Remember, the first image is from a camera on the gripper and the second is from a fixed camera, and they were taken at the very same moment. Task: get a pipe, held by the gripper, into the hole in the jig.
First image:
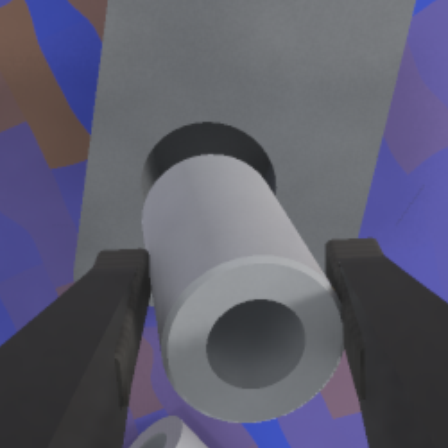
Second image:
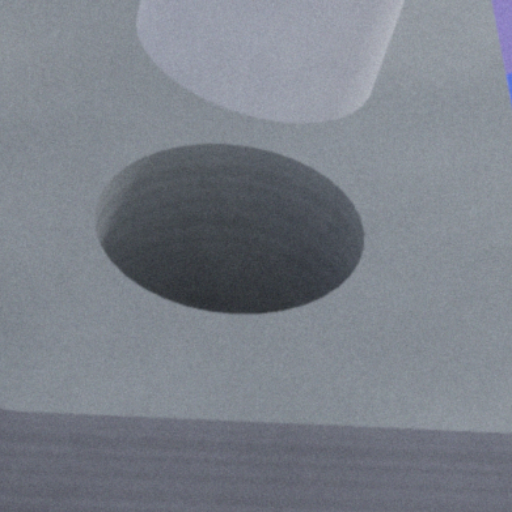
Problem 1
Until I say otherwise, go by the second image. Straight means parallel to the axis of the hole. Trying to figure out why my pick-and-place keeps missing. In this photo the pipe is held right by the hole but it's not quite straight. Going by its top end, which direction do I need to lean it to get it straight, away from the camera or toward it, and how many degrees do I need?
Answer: Toward the camera, 4°
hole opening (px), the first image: (208, 187)
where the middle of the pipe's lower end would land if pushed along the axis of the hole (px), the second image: (236, 213)
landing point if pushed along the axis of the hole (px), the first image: (213, 178)

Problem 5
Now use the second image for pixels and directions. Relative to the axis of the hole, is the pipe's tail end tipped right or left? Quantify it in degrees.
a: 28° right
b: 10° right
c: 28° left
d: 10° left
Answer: b

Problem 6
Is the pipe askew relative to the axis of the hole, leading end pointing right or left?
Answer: left
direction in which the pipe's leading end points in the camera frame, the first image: [-0.14, -0.27, 0.95]
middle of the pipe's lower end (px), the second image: (255, 49)
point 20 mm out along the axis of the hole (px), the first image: (204, 220)
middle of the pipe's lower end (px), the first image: (209, 218)
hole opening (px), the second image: (230, 225)
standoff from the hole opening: 24 mm
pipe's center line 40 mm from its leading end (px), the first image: (245, 315)
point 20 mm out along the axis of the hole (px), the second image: (246, 89)

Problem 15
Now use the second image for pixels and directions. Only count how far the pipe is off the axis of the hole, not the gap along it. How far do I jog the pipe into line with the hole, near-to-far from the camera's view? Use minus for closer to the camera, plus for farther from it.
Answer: -2 mm

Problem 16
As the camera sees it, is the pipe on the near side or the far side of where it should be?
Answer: the far side
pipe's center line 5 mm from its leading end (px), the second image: (267, 13)

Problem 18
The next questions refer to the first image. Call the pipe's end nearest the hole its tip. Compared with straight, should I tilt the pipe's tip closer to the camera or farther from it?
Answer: Closer to the camera.
